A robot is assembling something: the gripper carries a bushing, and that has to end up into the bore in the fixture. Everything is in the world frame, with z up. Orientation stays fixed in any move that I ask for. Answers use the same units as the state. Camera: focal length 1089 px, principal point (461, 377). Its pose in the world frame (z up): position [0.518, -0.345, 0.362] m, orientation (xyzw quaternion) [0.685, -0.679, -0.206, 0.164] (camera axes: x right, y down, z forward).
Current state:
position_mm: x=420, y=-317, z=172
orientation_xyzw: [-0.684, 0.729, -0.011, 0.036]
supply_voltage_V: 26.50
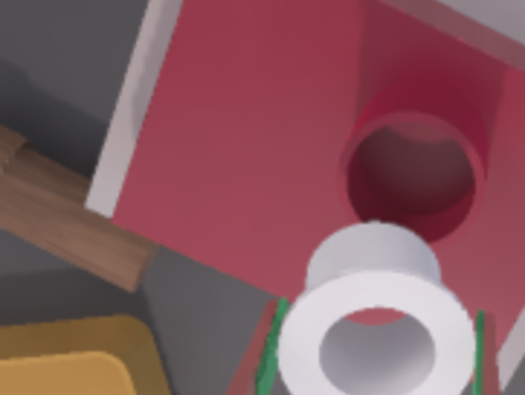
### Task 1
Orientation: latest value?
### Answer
[-0.684, 0.729, -0.011, 0.036]
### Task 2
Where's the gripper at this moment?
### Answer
x=420, y=-317, z=172
